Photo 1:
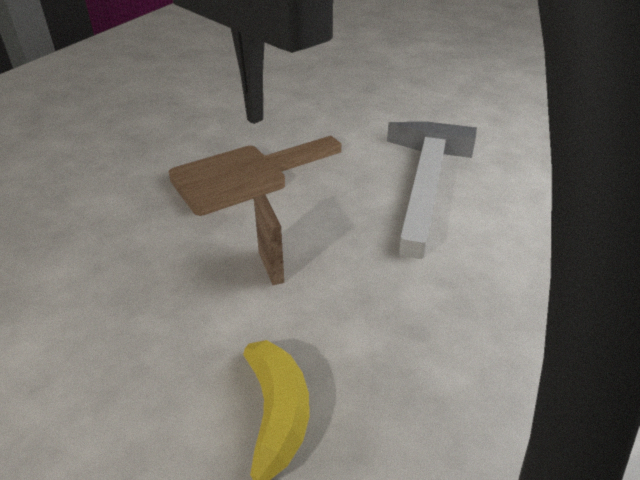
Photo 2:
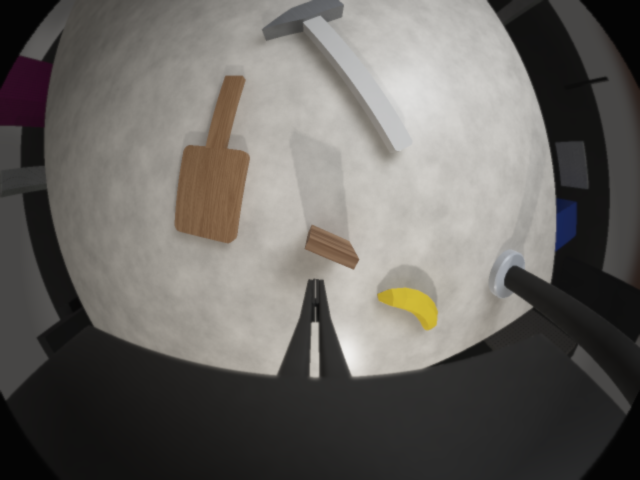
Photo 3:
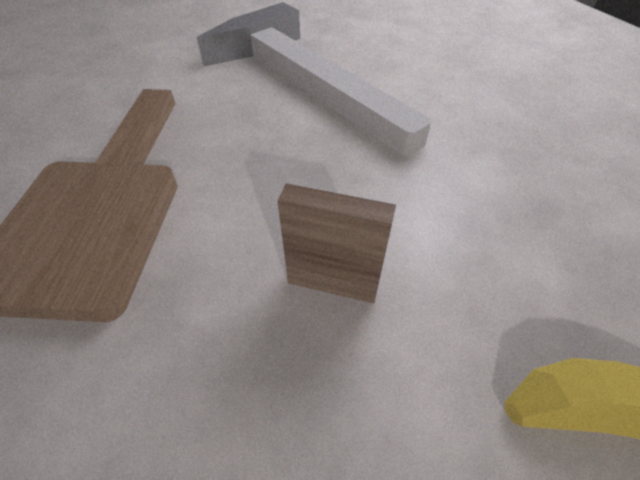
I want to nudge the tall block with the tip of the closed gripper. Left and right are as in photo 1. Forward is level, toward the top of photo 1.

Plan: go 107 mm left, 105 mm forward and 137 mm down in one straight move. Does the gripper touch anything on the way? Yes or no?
No
